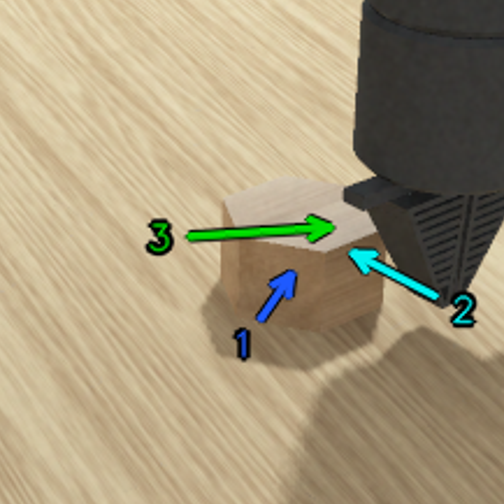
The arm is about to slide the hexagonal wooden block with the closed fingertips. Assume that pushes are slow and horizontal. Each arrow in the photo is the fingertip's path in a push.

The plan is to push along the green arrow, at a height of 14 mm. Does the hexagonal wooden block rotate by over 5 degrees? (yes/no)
yes
